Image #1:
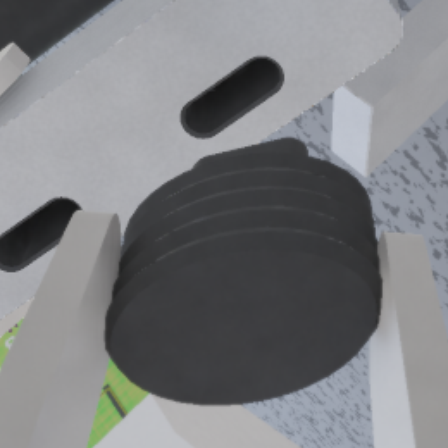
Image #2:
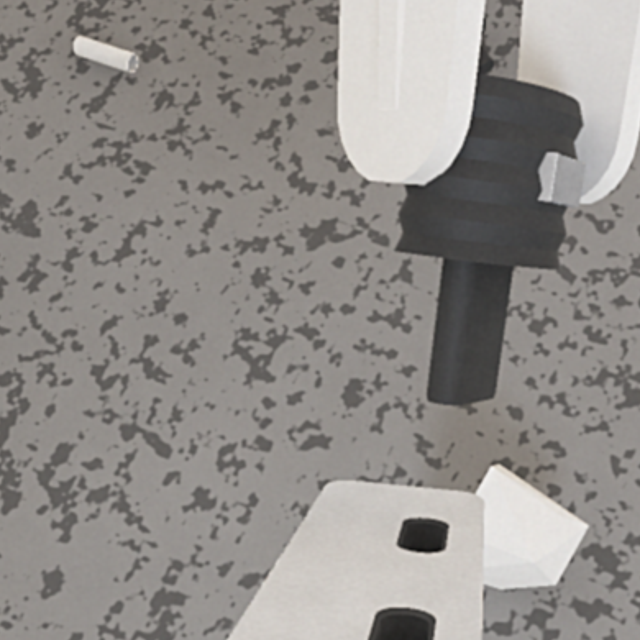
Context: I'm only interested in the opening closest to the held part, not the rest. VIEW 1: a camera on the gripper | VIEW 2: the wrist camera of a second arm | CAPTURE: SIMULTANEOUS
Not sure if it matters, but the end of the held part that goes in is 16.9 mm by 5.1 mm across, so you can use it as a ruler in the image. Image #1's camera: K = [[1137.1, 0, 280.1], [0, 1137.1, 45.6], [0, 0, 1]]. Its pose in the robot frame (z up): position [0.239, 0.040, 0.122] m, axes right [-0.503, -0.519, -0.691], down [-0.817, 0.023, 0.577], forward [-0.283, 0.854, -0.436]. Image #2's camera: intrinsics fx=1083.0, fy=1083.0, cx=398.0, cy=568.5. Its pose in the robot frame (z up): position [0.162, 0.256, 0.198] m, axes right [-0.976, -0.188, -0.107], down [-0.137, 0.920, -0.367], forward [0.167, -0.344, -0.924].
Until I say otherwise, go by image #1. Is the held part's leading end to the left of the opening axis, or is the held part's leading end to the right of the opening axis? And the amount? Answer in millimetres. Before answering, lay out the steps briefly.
Tip at [249, 161], opening at [231, 98]
Gap along the axis ≈ 19.7 mm
Pushed straight in, it lands at [256, 107]
Its miss has a component of 25.5 px to the right
Scale that way ≈ 6.37 px/mm
Offset = 25.5 / 6.37 = 4.0 mm
Answer: 4.0 mm right

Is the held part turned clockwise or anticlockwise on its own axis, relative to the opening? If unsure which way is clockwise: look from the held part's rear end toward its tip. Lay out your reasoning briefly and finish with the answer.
Across its tip, its midline runs from [195, 174] to [304, 148]
Matched to the opening, that would run from [205, 191] to [294, 130]
So it's rolled about 23° clockwise
Answer: clockwise

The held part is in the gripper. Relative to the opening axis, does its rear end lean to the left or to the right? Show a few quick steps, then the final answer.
Tip at [249, 161]
30 mm back along its center line: [245, 278]
If it were straight, that would be at [236, 274]
The difference has a component of 8.7 px to the right
At about 8.6 px/mm, that's 8.7 / 8.6 = 1.0 mm
Its rear end leans asin(1.0 / 30) = 2° that way, so its tip points to the left
Answer: right

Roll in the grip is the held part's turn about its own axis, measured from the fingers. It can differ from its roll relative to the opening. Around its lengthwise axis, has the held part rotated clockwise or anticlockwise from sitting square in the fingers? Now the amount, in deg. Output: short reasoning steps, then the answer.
Across its tip, its midline runs from [195, 174] to [304, 148]
Square in the fingers, that would run from [193, 158] to [305, 164]
So it's rolled about 18° anticlockwise
Answer: 18° anticlockwise

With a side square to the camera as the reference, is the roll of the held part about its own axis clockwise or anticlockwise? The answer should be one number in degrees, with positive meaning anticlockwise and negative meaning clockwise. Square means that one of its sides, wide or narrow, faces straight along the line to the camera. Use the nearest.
17

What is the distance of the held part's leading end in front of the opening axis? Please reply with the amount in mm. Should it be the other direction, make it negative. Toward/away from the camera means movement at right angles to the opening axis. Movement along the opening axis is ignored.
-0.9

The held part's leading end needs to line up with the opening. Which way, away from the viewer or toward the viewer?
toward

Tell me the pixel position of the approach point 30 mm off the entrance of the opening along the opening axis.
[216, 185]

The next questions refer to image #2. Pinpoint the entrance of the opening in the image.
[423, 534]

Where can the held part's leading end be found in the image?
[461, 399]

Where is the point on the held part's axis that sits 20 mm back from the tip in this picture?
[480, 252]

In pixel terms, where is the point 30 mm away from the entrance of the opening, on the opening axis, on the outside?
[442, 323]

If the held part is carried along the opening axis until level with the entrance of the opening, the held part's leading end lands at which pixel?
[448, 532]

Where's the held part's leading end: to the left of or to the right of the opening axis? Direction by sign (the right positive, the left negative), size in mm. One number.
3.5

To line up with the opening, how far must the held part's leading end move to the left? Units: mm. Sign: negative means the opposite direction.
3.5

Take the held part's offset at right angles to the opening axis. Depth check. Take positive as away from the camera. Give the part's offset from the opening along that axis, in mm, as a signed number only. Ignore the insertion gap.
+2.1
